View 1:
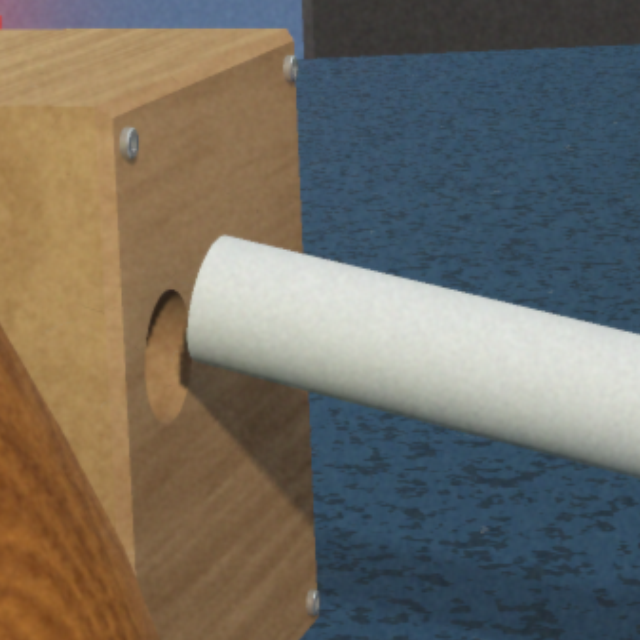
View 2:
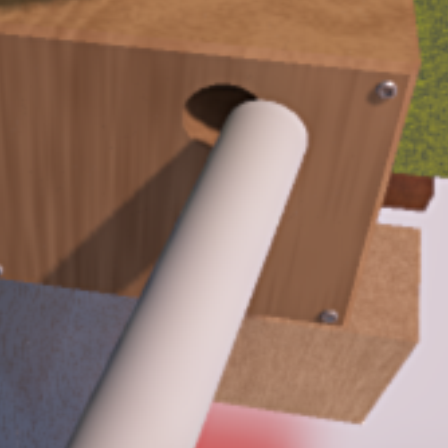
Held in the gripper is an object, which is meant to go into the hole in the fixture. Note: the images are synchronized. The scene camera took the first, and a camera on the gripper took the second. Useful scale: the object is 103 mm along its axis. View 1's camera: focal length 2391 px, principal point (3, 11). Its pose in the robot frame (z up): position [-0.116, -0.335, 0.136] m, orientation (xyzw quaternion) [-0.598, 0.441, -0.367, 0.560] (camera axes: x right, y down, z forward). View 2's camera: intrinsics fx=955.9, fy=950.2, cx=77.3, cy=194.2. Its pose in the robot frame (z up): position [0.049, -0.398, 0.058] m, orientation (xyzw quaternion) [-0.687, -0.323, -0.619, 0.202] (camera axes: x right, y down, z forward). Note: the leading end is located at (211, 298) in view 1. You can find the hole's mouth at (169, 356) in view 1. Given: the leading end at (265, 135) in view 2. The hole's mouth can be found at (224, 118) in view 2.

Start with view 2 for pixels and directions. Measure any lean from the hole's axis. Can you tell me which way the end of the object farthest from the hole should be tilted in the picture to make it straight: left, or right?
Right
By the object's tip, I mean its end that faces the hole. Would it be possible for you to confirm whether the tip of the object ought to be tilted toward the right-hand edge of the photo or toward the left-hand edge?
It ought to be tilted toward the left-hand edge.
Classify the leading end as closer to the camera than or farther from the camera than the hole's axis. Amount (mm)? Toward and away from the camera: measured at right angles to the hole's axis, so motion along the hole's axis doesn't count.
2.2 mm closer
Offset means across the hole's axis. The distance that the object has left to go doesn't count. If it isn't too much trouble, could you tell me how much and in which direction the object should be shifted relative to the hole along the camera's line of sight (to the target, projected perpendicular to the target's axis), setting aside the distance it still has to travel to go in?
2.2 mm away from the camera
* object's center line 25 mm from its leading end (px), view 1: (396, 345)
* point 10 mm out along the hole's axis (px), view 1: (240, 360)
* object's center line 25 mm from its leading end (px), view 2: (232, 212)
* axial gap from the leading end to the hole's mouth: 7.3 mm
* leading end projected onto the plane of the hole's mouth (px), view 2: (267, 114)
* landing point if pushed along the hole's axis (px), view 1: (159, 296)
